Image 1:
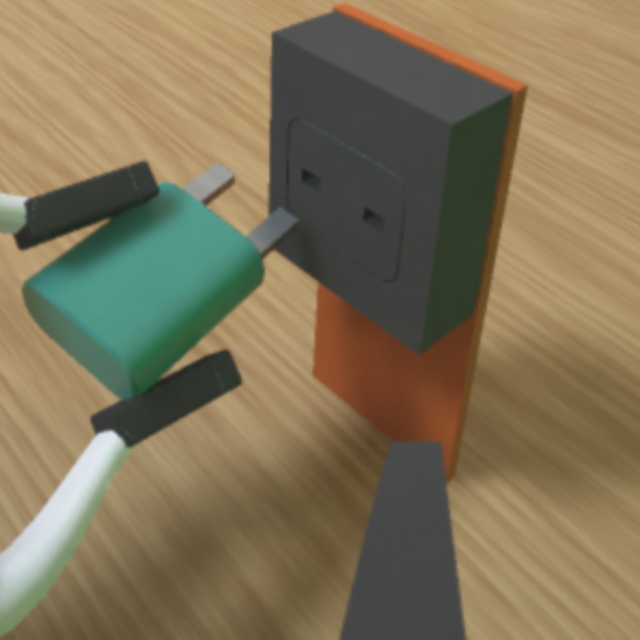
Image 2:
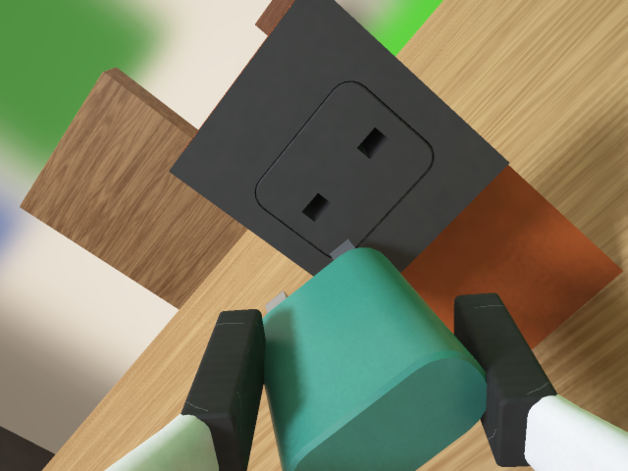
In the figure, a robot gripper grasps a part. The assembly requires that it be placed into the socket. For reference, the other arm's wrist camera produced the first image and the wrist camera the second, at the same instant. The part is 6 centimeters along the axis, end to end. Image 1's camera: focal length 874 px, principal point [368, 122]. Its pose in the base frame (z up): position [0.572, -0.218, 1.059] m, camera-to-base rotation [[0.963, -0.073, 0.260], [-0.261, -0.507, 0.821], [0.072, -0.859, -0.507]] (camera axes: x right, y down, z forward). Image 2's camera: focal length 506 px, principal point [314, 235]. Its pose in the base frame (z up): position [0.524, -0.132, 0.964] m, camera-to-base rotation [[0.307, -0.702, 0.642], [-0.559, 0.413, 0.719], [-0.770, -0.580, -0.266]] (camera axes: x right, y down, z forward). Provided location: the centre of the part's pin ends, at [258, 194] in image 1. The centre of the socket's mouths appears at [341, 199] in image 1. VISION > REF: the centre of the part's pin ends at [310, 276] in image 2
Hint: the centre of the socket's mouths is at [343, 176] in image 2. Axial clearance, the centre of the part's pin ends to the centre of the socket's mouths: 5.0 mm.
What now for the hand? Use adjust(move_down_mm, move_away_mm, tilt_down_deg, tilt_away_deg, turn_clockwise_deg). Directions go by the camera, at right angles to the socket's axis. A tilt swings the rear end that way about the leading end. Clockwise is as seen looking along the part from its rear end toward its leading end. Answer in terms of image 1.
adjust(11.0, -25.3, -11, 0, -14)

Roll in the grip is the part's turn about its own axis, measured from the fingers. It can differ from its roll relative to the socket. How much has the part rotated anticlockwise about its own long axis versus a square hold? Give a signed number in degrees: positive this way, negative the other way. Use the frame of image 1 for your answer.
+31.1
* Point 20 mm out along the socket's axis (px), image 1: [280, 232]
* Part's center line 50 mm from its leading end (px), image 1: [111, 313]
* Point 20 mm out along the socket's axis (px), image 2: [351, 201]
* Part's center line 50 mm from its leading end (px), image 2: [370, 399]
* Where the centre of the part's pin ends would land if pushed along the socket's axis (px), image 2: [310, 268]
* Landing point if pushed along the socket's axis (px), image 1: [272, 187]
